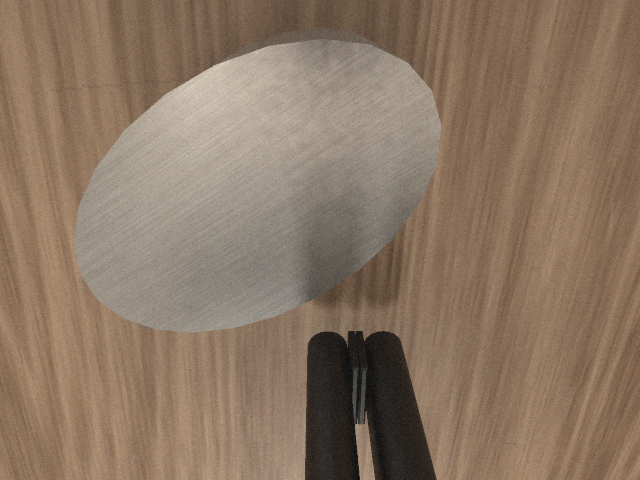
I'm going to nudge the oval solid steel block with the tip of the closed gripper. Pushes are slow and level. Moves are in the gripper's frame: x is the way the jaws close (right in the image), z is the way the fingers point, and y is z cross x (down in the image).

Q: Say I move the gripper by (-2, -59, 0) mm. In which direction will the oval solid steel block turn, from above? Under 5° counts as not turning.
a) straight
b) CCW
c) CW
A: b
